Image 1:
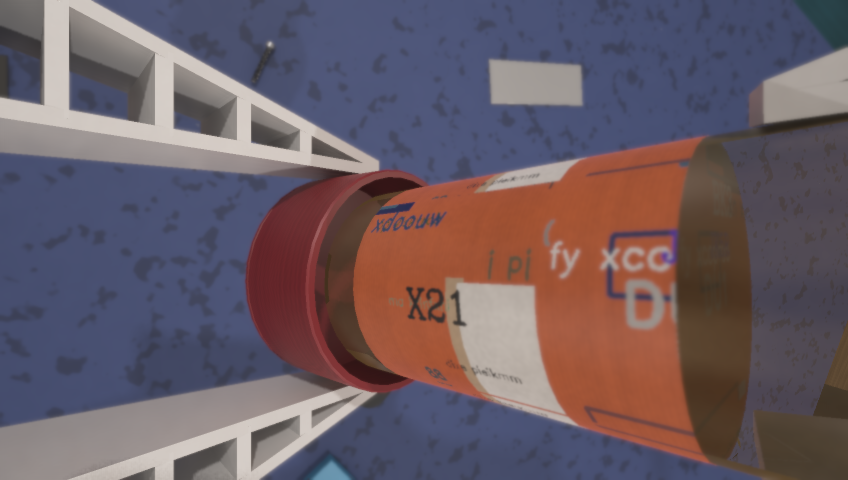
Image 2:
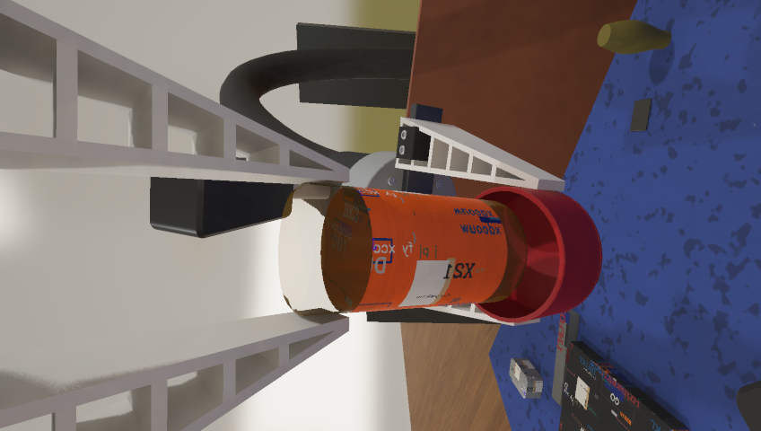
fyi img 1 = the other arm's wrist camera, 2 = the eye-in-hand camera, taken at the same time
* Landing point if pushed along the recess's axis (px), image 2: (492, 250)
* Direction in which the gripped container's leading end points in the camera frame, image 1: [-0.70, 0.04, 0.71]
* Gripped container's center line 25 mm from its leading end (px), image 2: (436, 250)
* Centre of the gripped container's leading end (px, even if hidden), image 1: (394, 280)
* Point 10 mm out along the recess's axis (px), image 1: (434, 282)
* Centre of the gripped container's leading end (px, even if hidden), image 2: (489, 250)
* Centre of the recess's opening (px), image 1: (400, 279)
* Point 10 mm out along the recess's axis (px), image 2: (481, 255)

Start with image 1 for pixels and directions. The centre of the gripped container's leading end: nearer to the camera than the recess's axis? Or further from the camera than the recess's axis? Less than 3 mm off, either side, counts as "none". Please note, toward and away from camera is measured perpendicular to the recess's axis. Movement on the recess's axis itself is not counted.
Nearer
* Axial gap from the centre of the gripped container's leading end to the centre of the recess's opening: 2 mm
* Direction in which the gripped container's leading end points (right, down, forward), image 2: [0.87, 0.06, 0.49]
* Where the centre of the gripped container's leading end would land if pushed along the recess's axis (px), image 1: (389, 279)
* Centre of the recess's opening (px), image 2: (500, 253)

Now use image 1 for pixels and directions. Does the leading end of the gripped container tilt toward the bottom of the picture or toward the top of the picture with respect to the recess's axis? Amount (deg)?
2° down

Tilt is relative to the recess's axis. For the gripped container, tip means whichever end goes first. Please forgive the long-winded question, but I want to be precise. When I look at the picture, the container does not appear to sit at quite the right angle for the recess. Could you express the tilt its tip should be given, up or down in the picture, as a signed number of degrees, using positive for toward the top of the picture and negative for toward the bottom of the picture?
+2°
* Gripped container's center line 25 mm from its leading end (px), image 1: (486, 284)

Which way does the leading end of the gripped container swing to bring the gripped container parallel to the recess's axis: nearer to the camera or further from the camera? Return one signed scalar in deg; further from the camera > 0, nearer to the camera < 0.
-5

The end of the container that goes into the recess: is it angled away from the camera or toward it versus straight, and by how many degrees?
Away from the camera, 5°

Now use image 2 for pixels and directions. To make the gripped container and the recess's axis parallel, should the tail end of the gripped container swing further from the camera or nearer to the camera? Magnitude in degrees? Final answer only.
4° nearer

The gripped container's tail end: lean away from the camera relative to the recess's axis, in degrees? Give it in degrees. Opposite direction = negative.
4
